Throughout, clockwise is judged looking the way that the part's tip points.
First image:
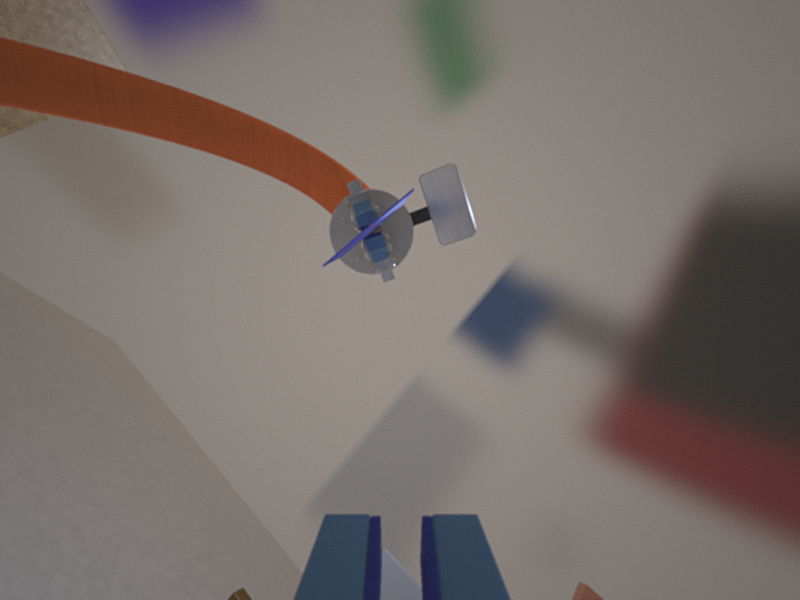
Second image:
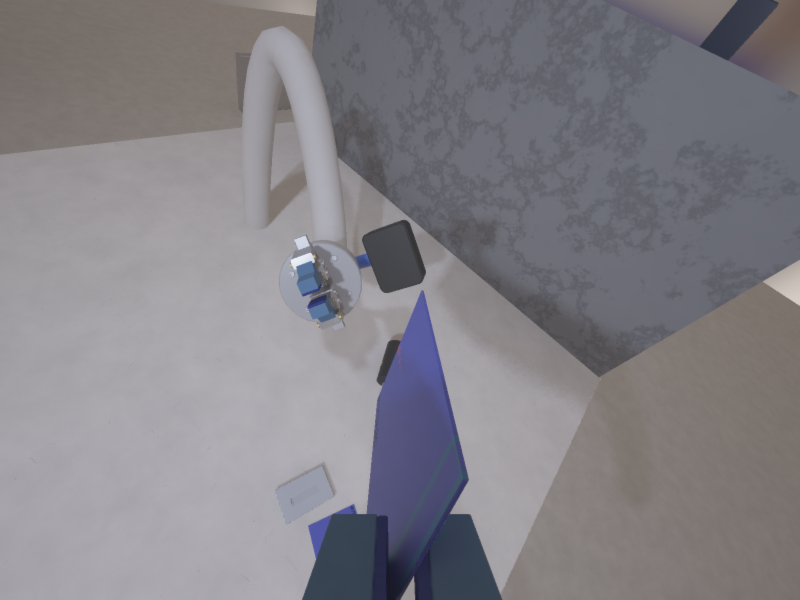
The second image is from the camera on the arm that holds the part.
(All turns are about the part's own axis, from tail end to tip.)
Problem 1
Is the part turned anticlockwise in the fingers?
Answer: No
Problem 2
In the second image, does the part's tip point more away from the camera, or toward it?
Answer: Away
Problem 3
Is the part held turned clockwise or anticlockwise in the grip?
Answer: Clockwise
